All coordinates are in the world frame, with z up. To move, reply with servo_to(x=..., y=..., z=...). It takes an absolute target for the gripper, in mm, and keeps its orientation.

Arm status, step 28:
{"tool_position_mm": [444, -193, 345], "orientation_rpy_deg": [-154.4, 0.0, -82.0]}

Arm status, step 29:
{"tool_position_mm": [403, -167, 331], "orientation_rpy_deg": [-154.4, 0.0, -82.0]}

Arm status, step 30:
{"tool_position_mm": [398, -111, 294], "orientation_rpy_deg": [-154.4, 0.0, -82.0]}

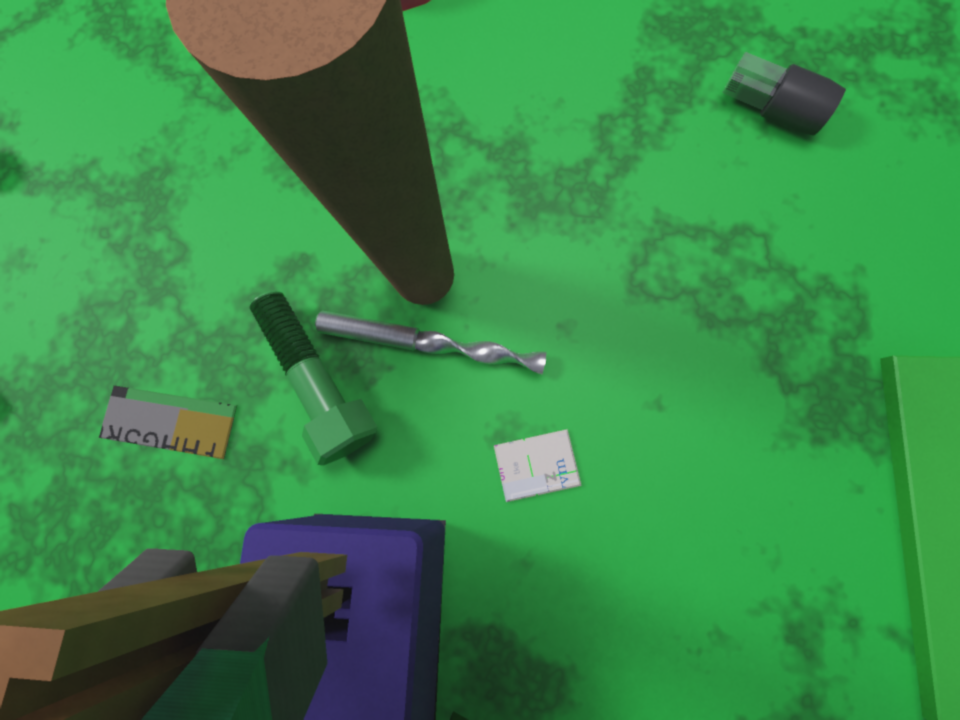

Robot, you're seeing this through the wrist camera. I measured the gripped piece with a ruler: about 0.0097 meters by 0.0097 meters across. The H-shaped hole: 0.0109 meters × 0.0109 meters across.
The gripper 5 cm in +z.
servo_to(x=398, y=-111, z=344)

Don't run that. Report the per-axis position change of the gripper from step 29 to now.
[-5, 56, -37]

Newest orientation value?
[-154.4, 0.0, -82.0]

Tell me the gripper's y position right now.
-111 mm
